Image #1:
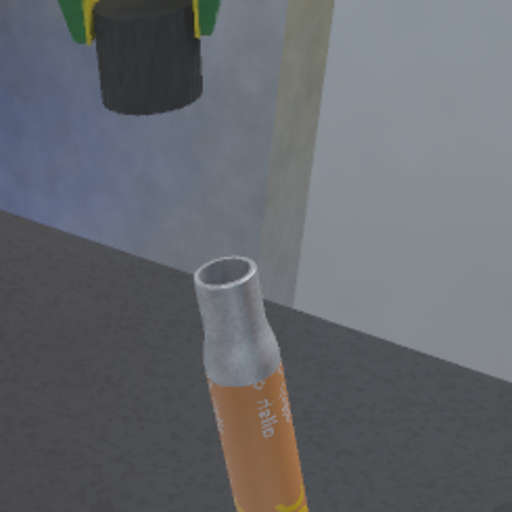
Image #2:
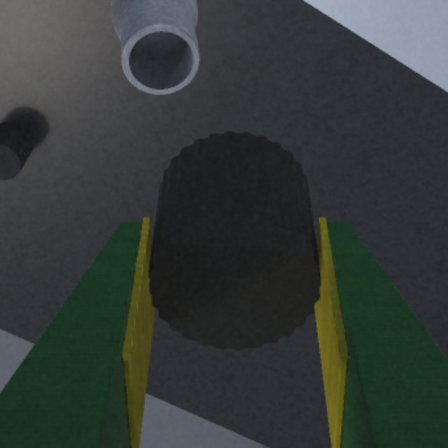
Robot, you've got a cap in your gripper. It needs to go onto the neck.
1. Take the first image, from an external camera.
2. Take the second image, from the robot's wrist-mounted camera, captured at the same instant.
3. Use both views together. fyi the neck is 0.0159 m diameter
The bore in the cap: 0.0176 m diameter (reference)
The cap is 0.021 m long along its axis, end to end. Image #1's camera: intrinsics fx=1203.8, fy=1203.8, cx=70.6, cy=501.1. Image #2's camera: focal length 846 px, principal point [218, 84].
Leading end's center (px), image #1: [152, 95]
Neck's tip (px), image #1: [224, 271]
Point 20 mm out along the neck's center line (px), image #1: [209, 198]
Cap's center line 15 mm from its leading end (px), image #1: [146, 29]
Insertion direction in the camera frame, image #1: [0.25, 0.77, 0.59]
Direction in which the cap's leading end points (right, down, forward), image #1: [0.12, 0.77, 0.62]
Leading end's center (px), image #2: [234, 195]
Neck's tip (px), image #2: [161, 60]
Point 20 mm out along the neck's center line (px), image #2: [167, 108]
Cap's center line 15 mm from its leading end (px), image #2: [234, 257]
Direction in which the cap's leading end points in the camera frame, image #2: [0.01, -0.46, 0.89]
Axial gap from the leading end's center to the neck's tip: 46.4 mm
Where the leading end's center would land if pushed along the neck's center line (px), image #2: [203, 64]
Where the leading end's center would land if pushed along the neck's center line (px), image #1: [191, 273]

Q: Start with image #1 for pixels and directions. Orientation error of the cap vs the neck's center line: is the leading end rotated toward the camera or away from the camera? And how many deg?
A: 1° away

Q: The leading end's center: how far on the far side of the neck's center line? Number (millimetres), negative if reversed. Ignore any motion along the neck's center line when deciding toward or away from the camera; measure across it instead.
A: +3.1

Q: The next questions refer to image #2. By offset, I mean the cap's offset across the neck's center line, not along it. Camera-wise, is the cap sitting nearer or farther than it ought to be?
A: farther
